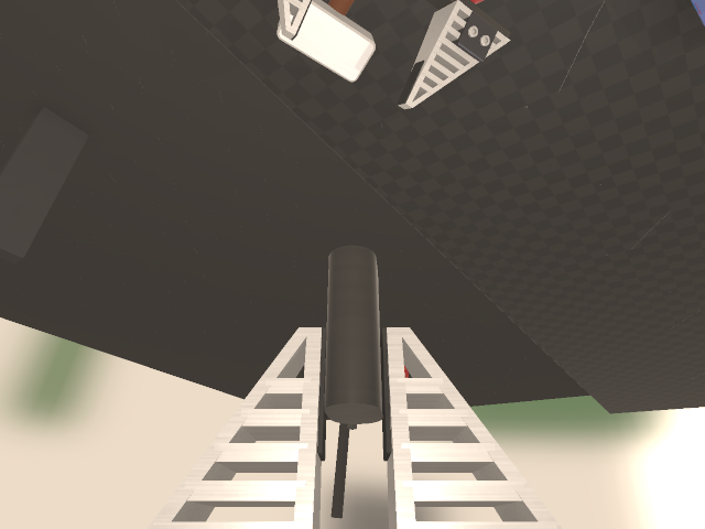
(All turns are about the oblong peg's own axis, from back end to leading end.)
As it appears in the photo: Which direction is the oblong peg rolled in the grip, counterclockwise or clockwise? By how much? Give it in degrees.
6° counterclockwise
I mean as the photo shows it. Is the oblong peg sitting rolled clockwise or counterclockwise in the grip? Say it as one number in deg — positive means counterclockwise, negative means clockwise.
6
